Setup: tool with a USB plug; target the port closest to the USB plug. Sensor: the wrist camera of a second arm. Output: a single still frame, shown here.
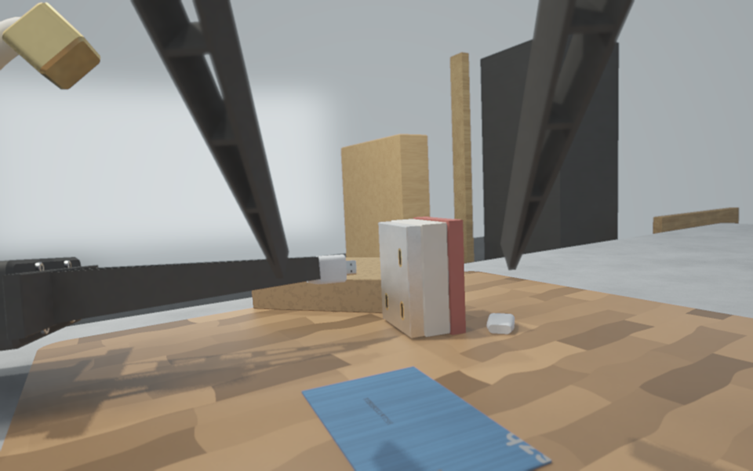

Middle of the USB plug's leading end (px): [355, 267]
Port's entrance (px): [400, 257]
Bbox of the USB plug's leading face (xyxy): [354, 260, 356, 274]
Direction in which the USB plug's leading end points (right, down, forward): [0.89, -0.04, 0.46]
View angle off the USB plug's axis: 65 degrees
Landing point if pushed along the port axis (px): [395, 263]

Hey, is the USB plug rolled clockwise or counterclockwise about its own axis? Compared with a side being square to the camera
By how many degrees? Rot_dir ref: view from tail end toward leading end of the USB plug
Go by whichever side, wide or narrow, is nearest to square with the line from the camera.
Unclear from this view: somewhere between 10 degrees clockwise and 22 degrees counterclockwise. A closer look or another angle would help.

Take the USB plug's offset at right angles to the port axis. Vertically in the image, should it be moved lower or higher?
Higher

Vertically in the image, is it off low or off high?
Low

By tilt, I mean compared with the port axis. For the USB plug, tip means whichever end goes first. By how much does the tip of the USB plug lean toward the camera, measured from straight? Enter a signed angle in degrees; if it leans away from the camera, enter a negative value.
-9°

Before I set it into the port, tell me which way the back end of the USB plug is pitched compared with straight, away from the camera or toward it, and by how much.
Toward the camera by 9°

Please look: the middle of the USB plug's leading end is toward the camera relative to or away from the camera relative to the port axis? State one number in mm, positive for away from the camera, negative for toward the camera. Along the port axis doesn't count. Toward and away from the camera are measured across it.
+7.9

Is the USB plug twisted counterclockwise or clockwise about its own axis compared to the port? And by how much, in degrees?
Hard to tell from this view: somewhere between 11 degrees clockwise and 21 degrees counterclockwise. A closer look or another angle would help.
